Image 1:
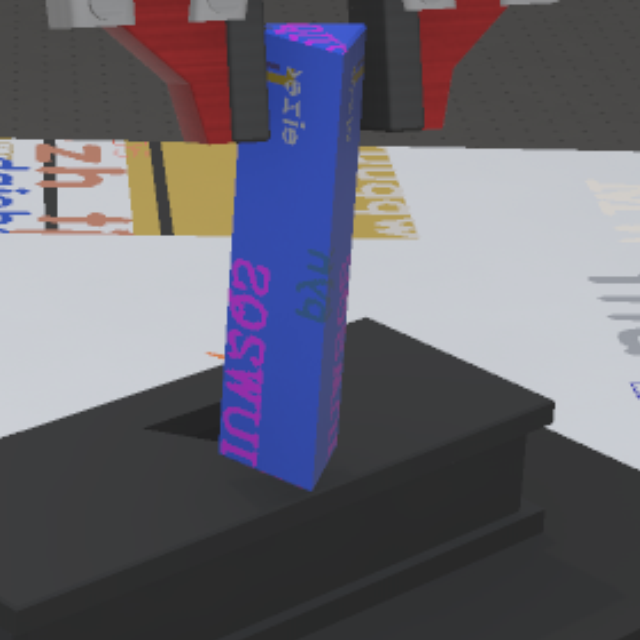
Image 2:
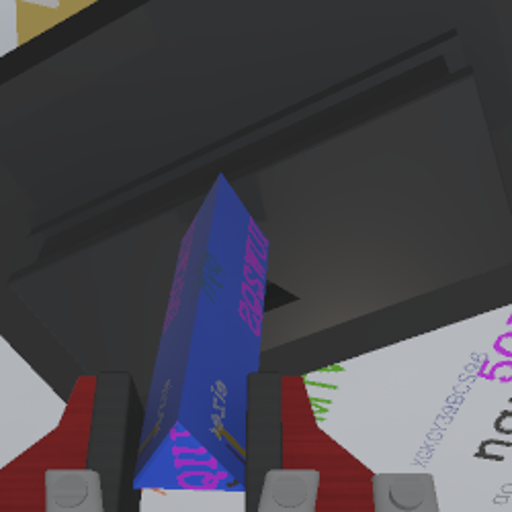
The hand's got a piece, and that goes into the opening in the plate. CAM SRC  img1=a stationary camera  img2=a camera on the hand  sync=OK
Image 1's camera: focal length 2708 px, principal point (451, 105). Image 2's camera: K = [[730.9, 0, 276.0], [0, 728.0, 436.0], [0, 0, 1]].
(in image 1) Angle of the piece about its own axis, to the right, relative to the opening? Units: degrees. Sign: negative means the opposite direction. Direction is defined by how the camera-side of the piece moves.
-26
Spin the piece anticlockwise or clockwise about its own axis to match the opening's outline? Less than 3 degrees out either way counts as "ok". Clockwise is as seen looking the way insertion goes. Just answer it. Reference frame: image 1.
anticlockwise
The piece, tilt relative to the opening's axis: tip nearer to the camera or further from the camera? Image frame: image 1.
nearer
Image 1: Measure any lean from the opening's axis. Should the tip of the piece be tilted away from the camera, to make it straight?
Yes
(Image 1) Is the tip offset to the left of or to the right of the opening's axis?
right
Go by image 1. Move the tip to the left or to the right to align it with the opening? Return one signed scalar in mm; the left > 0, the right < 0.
10.6
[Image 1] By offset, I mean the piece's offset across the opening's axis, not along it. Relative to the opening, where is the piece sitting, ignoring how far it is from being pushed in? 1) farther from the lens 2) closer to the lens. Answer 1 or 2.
2
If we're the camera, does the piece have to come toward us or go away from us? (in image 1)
away from us
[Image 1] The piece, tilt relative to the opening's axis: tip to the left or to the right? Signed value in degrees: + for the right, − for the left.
-1
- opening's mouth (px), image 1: (215, 424)
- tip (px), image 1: (289, 465)
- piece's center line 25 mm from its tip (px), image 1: (301, 292)
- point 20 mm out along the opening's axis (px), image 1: (221, 294)
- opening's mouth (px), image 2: (251, 295)
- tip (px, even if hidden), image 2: (224, 218)
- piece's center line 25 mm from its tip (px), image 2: (210, 302)
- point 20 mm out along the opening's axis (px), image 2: (247, 356)
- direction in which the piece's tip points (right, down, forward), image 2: [0.04, -0.76, 0.64]
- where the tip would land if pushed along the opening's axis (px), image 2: (224, 211)
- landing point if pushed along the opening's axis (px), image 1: (288, 481)
